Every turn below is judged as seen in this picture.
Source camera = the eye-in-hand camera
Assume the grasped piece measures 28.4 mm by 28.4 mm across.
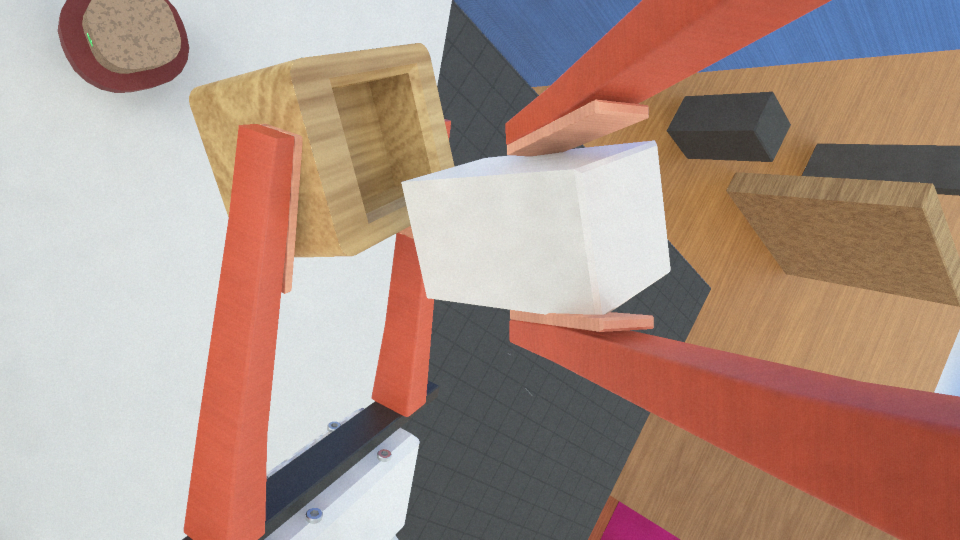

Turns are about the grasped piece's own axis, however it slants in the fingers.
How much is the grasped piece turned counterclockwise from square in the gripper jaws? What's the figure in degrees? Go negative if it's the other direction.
18

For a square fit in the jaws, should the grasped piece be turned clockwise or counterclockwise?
Clockwise

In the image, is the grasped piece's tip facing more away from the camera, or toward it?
Away
